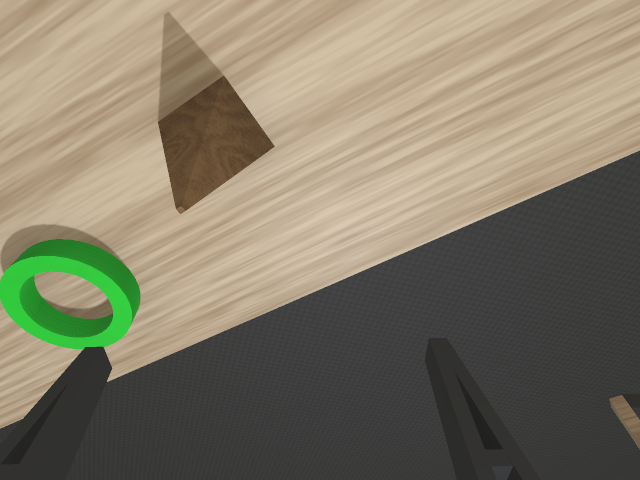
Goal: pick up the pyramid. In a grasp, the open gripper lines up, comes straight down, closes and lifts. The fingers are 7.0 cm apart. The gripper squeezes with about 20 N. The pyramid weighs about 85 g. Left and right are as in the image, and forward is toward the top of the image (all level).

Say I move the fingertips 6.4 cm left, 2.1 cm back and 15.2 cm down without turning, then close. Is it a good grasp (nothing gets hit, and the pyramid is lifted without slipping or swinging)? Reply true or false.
false
